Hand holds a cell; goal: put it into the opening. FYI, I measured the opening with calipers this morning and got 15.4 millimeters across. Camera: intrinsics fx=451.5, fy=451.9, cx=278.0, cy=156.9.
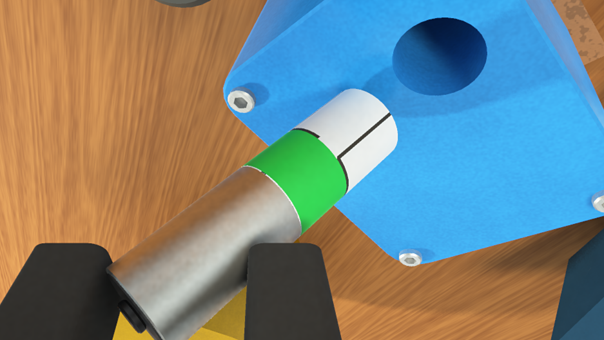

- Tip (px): (365, 122)
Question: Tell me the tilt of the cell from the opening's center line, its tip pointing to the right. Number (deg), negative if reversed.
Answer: 32
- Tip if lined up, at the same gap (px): (439, 78)
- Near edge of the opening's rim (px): (443, 17)
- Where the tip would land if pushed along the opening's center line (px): (368, 103)
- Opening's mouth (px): (438, 59)
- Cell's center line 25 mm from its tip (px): (269, 202)
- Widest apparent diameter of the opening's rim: 96 px
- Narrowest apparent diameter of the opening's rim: 77 px
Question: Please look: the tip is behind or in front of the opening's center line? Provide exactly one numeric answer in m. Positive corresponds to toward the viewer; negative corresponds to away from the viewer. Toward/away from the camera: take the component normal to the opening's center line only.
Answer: -0.0098
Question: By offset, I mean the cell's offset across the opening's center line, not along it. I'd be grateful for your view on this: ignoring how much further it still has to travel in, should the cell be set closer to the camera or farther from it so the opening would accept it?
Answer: closer
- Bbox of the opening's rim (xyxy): [392, 17, 487, 95]
